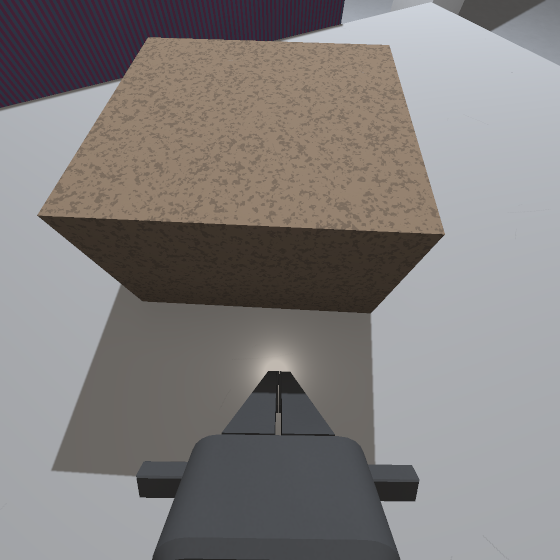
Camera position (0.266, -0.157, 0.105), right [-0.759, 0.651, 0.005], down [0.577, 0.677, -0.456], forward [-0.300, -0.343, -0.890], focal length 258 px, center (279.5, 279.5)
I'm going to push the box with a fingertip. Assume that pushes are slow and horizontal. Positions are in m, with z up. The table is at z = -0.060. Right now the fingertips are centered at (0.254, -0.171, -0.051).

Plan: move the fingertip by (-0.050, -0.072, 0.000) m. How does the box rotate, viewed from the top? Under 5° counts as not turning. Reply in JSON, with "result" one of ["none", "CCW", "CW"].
{"result": "none"}

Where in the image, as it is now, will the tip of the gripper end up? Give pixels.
(266, 248)

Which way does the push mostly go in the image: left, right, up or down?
up

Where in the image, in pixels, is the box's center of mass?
(261, 177)

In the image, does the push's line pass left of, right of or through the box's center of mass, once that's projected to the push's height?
Through it
